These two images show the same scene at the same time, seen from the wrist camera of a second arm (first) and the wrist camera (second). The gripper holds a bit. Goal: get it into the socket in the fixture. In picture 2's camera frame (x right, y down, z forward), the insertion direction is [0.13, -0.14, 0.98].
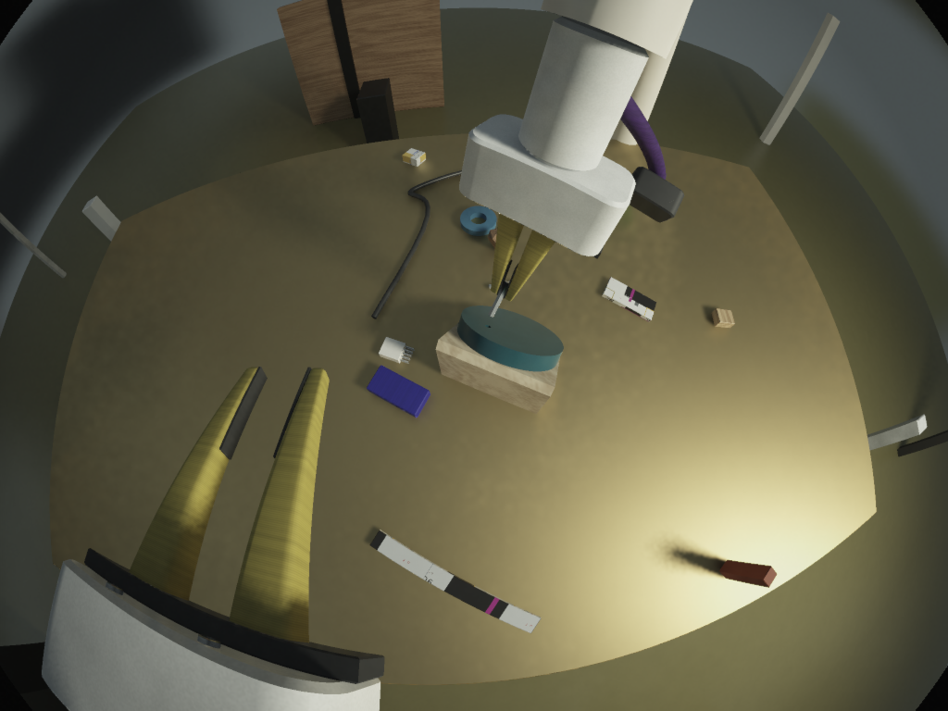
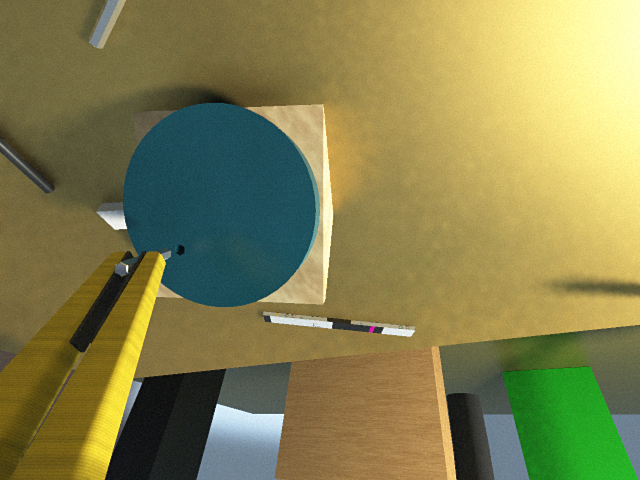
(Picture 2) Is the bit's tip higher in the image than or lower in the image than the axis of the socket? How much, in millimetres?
0.2 mm higher
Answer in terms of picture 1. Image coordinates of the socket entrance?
(488, 326)
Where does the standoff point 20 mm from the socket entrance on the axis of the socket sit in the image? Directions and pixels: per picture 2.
(151, 258)
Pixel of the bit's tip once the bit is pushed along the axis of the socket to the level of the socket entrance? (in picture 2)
(178, 249)
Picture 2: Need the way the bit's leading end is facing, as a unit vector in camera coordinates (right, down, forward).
[0.00, -0.13, 0.99]
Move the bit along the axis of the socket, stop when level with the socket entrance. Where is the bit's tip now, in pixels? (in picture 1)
(487, 326)
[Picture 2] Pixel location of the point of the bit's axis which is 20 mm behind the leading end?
(139, 262)
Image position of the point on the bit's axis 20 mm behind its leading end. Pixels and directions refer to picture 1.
(501, 294)
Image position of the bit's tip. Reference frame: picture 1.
(490, 315)
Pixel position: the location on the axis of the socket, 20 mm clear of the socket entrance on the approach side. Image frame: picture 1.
(495, 303)
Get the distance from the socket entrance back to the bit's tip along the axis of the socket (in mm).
9.2
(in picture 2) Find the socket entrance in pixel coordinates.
(179, 249)
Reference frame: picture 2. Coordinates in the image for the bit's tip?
(166, 253)
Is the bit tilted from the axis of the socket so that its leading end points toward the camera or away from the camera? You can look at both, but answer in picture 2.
Away
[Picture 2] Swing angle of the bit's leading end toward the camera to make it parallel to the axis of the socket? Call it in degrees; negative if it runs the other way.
+8
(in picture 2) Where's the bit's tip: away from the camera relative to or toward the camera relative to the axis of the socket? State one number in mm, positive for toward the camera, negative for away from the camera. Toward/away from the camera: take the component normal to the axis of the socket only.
-0.7
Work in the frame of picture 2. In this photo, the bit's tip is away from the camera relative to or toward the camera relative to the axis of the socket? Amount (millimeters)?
0.7 mm away
